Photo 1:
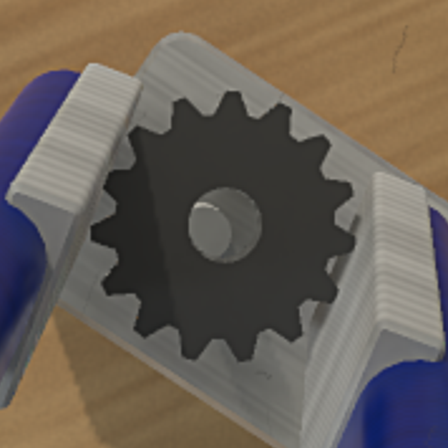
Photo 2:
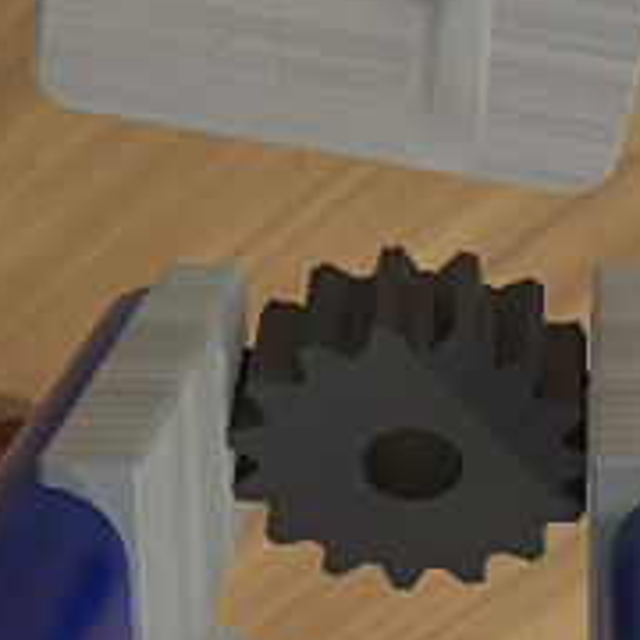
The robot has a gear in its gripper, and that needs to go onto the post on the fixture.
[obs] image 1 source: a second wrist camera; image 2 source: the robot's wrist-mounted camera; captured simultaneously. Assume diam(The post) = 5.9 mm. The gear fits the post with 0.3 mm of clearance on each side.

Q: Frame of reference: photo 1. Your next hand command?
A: Move the gear 1 mm to the left and 2 mm toward the bottom of the picture. Then push it straight on.
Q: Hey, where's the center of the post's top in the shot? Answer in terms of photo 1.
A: [204, 234]
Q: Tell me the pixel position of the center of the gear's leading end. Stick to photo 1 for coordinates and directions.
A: [222, 221]
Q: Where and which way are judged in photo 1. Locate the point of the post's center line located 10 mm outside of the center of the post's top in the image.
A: [206, 239]
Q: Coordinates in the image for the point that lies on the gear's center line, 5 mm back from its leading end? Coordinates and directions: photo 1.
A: [224, 224]
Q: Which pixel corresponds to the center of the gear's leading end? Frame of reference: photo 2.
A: [419, 381]
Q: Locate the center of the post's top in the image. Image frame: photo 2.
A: [442, 140]
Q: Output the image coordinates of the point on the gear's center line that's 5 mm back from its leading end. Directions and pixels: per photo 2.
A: [414, 437]
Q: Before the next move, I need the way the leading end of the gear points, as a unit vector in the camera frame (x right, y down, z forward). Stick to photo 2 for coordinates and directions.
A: [-0.01, -0.56, 0.83]
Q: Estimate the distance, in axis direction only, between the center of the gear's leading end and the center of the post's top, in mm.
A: 23 mm
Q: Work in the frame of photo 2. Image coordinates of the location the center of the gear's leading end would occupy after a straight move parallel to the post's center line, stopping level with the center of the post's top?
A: [441, 166]
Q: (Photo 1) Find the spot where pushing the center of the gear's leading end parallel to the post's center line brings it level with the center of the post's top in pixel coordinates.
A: [213, 213]
